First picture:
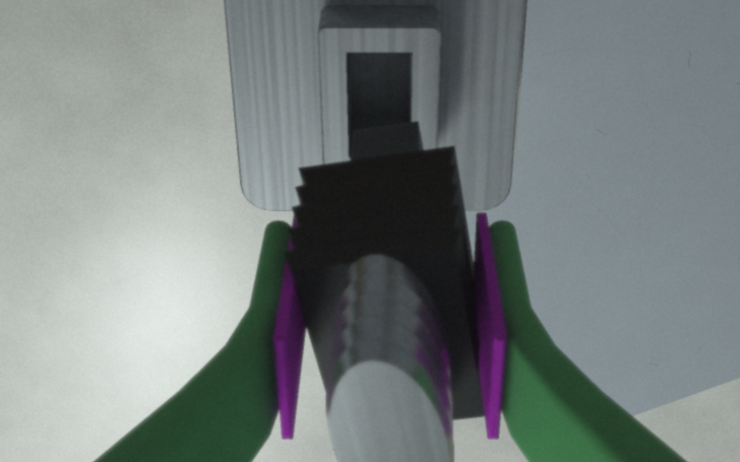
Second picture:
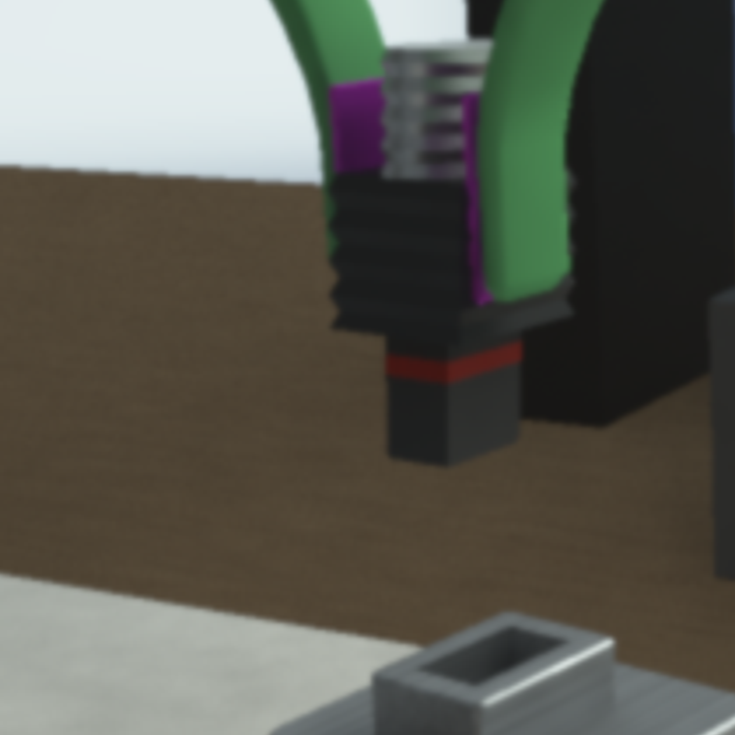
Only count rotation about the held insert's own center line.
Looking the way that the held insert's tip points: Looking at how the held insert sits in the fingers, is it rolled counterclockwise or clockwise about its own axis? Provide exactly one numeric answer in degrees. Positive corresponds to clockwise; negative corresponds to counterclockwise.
-10
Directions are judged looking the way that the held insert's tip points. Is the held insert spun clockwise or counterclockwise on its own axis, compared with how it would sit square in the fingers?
counterclockwise
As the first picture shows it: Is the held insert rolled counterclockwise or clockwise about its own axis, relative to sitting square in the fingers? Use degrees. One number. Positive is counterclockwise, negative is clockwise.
10
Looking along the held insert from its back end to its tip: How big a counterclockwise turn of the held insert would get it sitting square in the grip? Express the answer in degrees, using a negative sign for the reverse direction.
-10
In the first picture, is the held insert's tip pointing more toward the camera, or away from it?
away
